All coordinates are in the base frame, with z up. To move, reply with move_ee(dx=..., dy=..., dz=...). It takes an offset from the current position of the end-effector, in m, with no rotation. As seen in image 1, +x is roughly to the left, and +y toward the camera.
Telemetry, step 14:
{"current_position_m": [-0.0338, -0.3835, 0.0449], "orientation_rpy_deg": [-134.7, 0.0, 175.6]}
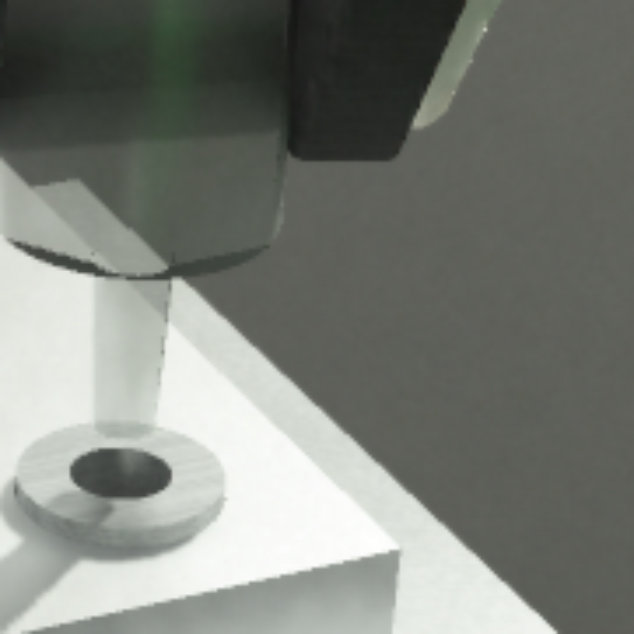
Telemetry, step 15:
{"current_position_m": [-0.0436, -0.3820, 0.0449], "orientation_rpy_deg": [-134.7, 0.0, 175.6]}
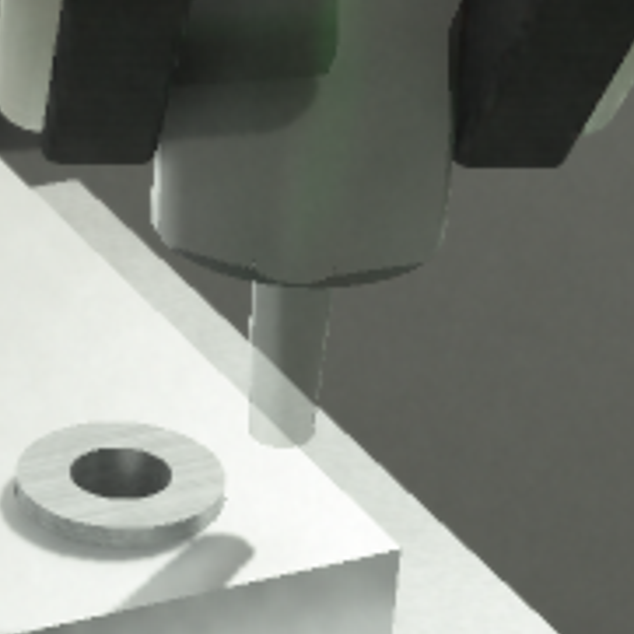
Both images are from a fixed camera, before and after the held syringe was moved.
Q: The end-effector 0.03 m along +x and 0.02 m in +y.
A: move_ee(dx=0.0300, dy=0.0200, dz=0.0000)
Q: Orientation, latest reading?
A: [-134.7, 0.0, 175.6]
